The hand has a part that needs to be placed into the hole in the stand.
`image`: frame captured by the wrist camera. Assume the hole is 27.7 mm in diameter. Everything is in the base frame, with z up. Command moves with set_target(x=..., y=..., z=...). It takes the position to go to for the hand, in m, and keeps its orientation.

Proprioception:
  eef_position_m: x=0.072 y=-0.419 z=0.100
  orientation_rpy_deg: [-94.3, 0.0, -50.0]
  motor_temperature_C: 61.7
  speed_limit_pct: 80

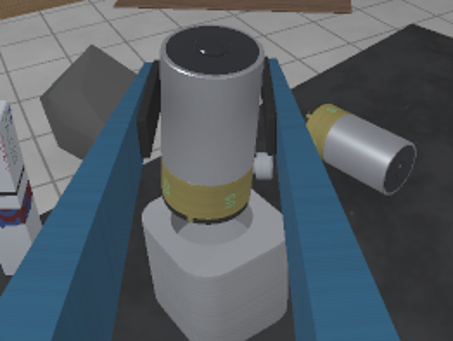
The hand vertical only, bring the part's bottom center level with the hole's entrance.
set_target(x=0.072, y=-0.419, z=0.078)
